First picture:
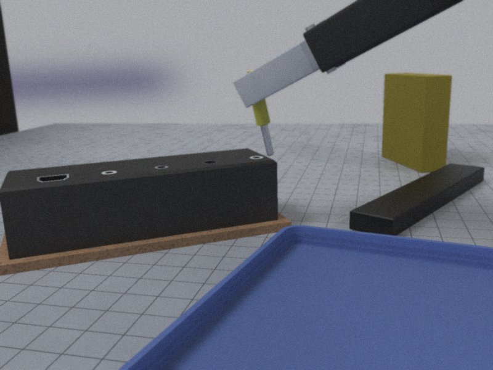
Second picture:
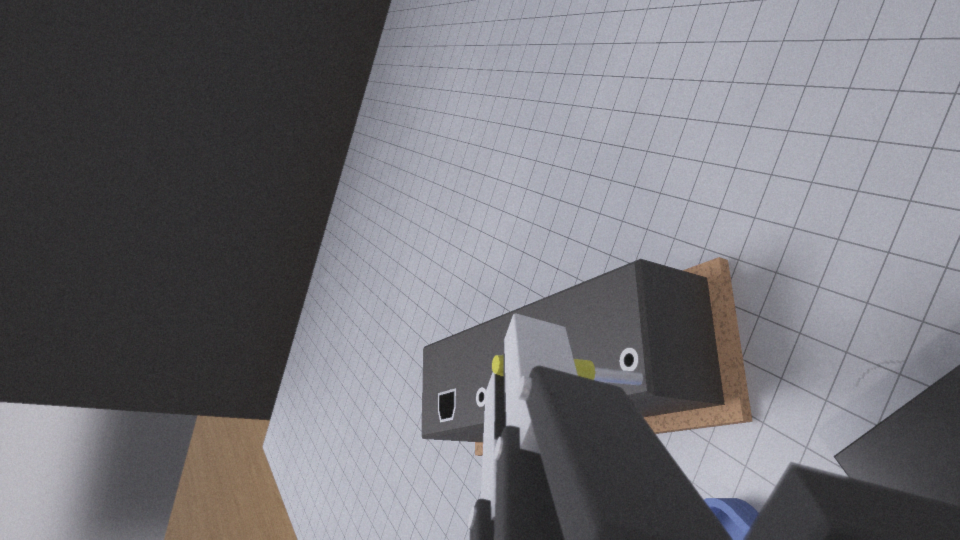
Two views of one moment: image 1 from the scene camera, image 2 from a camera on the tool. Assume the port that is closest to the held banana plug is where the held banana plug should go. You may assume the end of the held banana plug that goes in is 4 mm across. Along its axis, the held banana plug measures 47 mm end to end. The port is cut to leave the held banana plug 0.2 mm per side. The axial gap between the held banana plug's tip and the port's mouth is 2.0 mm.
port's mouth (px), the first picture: [256, 157]
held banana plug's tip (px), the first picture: [270, 155]
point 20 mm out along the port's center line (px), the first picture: [255, 122]
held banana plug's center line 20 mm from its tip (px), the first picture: [262, 120]
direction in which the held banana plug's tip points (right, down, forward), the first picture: [0.23, 0.93, 0.29]
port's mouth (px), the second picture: [628, 360]
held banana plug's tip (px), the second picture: [640, 378]
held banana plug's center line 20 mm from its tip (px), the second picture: [582, 373]
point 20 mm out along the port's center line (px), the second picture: [580, 352]
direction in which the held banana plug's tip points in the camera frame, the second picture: [0.92, 0.14, 0.35]
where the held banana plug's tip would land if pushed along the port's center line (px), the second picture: [645, 379]
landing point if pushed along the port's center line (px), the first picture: [270, 158]

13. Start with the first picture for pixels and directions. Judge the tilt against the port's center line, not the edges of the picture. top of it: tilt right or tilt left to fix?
right

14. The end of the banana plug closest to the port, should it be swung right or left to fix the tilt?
It should be swung left.

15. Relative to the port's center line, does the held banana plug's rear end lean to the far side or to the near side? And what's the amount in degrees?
4 degrees to the near side

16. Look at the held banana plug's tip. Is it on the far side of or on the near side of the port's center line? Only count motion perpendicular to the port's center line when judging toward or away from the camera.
near side

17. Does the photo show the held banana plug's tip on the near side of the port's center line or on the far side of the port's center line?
near side
